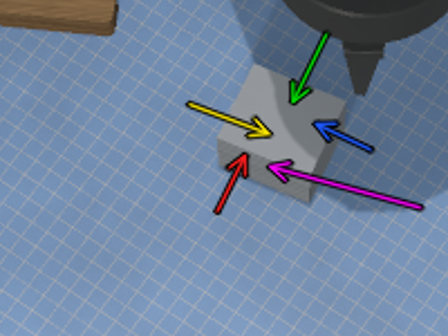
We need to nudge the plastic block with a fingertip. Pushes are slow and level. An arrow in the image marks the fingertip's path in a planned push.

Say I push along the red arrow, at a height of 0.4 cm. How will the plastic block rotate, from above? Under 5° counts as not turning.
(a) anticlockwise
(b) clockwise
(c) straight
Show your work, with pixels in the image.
The push goes from (217, 211) to (245, 155).
In the image, it goes mostly up.
The center of mass is at (281, 133). Projected to the push's height, it's at (281, 144).
The push's line passes left of the center of mass.
Pushing up, left of the center of mass, turns it clockwise.
Answer: b
